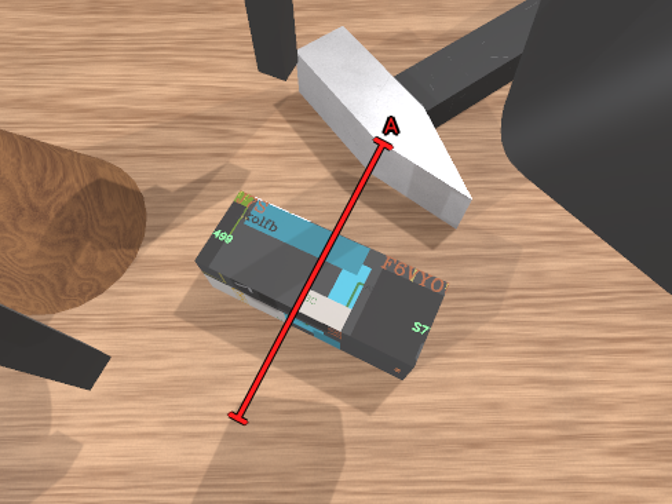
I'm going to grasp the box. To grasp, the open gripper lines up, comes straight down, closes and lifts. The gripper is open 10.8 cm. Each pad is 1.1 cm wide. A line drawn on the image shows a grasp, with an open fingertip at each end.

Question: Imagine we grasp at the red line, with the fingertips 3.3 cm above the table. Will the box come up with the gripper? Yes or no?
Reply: No
